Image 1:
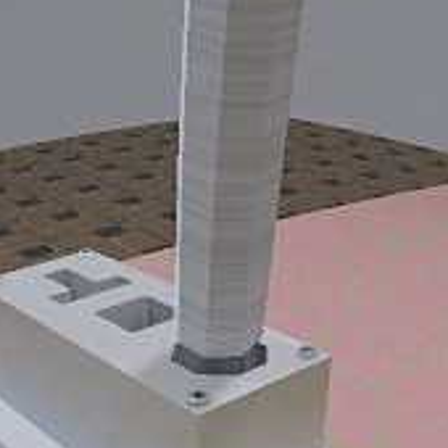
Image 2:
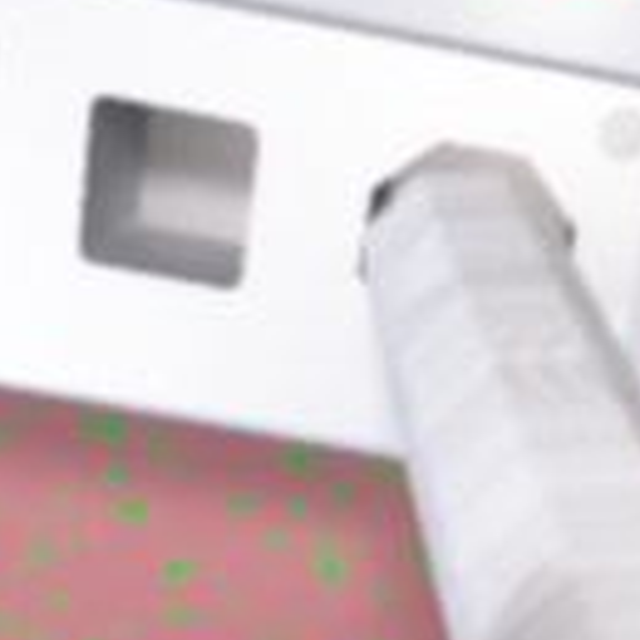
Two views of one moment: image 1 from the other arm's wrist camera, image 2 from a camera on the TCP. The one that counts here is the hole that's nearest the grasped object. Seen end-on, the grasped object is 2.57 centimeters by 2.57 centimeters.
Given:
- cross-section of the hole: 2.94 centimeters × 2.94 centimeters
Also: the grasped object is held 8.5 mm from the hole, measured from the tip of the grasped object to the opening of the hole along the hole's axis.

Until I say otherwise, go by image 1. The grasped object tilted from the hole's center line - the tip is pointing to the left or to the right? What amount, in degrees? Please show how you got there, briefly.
Tip at (218, 328)
50 mm back along its center line: (227, 187)
If it were straight, that would be at (222, 168)
The difference has a component of 6.2 px to the right
At about 3.67 px/mm, that's 6.2 / 3.67 = 1.7 mm
Its rear end leans asin(1.7 / 50) = 2° that way, so its tip points to the left
Answer: left, 2°
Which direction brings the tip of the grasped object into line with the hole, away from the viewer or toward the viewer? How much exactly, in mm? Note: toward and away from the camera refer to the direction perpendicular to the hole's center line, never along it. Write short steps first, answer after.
Tip at (218, 328), hole at (219, 353)
Gap along the axis ≈ 8.5 mm
Pushed straight in, it lands at (218, 353)
Its miss has a component of 0.1 px toward the viewer
Scale that way ≈ 1.42 px/mm
Offset = 0.1 / 1.42 = 0.1 mm
Answer: away, 0.1 mm
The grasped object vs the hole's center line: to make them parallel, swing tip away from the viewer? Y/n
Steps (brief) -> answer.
If it were straight, the grasped object would be seen about 65° from end-on
It's seen about 50° from end-on
Its rear end leans 65 - 50 = 15° toward the viewer, so its tip points away from the viewer
Answer: no
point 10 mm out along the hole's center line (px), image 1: (220, 323)
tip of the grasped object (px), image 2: (460, 264)
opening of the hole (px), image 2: (466, 251)
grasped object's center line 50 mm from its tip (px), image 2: (523, 426)
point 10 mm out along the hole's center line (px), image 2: (462, 263)
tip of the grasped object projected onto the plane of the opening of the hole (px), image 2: (463, 254)
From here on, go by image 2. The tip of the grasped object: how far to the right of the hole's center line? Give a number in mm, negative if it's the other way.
-0.4
